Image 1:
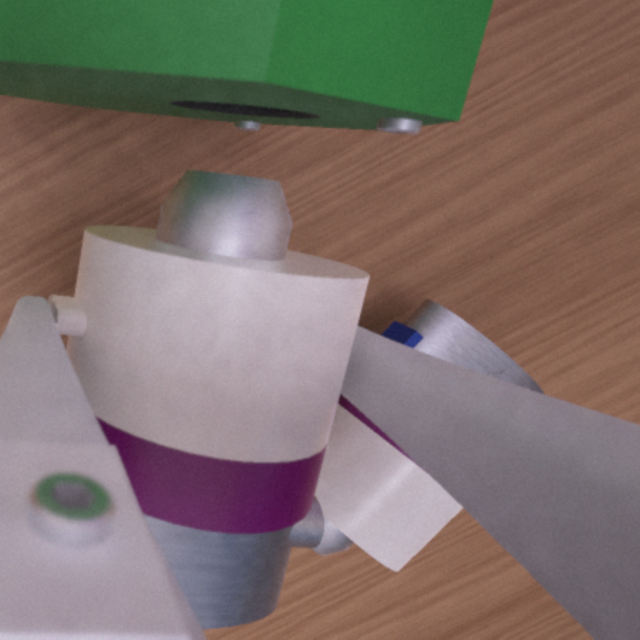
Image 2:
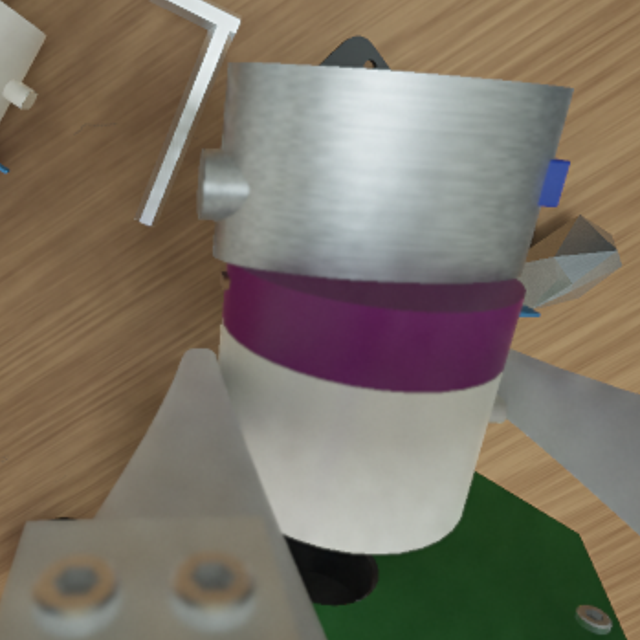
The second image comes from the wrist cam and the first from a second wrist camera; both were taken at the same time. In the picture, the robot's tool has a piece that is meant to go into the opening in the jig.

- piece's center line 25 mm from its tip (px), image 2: (340, 418)
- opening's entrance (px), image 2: (318, 560)
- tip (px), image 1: (232, 175)
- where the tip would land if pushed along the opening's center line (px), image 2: (316, 561)
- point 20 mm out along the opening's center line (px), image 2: (328, 484)
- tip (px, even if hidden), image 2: (322, 517)
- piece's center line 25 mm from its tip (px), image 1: (207, 303)
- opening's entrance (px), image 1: (241, 110)
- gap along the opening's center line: 11.9 mm
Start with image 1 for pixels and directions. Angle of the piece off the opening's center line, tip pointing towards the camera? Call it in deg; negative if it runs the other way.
-3
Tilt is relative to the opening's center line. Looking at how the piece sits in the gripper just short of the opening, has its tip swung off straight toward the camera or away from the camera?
Its tip has swung 3° away from the camera.
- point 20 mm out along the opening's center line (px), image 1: (220, 217)
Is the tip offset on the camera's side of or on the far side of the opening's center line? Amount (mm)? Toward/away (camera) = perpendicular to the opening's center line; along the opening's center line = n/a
0.0 mm
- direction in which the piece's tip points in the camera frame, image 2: [-0.07, 0.93, 0.36]
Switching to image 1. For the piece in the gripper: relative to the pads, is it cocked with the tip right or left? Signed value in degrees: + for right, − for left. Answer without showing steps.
+2
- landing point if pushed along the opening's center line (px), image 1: (245, 110)
